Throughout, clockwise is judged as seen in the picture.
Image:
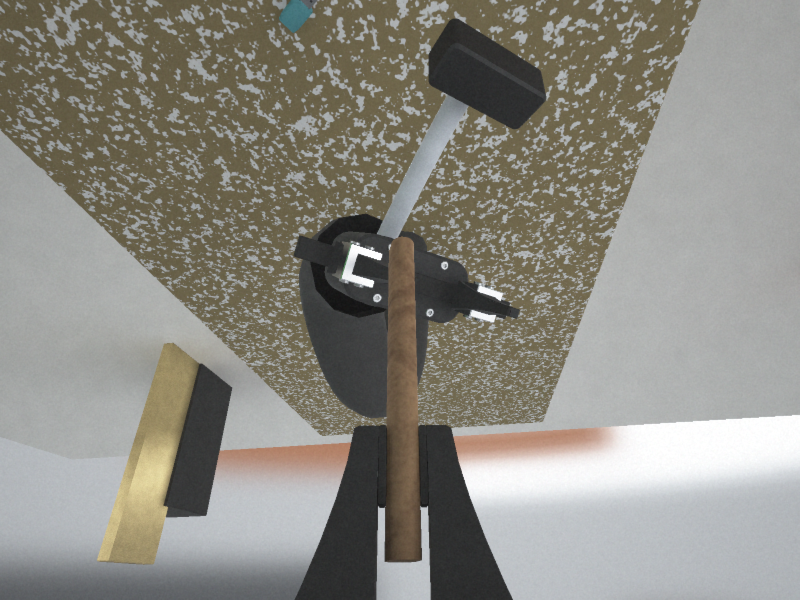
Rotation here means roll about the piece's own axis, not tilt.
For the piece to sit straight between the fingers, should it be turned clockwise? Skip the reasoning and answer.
no
